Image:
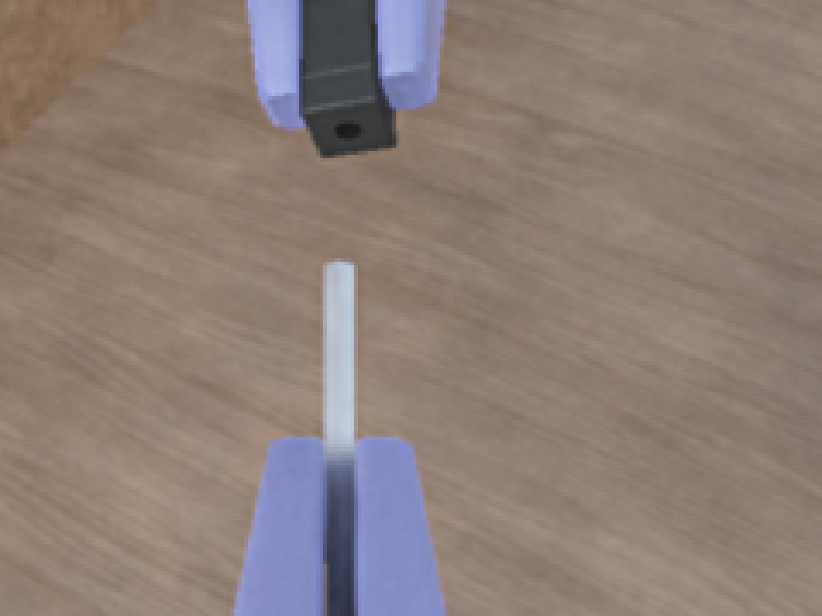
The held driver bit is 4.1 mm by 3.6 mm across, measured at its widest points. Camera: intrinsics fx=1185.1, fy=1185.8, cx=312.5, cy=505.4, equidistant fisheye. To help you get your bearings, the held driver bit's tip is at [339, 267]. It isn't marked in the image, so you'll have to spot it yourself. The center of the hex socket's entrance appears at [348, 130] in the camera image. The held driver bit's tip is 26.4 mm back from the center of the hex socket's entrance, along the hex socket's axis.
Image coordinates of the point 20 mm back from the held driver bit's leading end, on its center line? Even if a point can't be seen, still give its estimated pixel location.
[339, 407]
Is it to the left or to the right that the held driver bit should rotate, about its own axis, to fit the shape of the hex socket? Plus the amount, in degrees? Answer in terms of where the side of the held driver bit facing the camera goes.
Can't tell exactly from this view: somewhere between 43 degrees left and 3 degrees right. A closer look or another angle would help.
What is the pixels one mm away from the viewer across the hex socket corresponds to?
4.3
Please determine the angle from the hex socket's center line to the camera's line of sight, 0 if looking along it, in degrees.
52
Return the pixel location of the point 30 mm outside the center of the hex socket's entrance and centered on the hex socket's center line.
[349, 310]
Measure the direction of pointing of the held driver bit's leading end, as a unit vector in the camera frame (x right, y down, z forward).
[0.01, -0.94, 0.35]
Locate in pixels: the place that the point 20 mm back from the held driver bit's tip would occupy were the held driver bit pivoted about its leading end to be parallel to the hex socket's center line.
[339, 407]
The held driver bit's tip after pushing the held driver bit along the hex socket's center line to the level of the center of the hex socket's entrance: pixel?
[339, 109]
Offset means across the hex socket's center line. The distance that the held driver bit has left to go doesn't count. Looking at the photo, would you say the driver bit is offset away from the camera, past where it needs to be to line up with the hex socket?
No
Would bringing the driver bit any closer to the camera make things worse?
Yes
